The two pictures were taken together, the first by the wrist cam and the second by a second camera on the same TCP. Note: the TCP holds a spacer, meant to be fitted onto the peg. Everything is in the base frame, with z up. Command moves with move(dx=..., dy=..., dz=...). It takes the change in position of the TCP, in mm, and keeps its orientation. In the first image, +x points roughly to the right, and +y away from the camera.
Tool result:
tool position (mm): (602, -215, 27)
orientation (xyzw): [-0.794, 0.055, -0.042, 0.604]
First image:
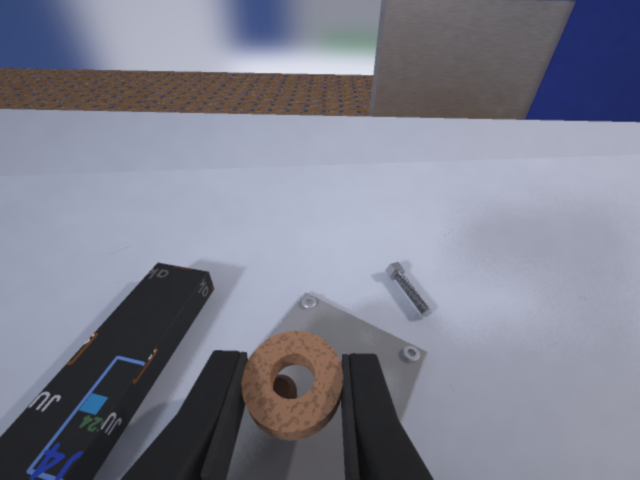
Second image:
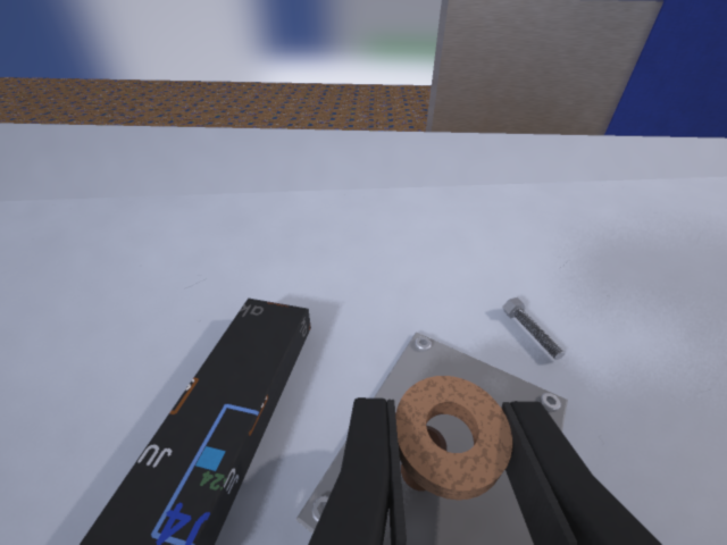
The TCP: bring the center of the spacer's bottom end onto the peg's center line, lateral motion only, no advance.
move(dx=-5, dy=1, dz=0)
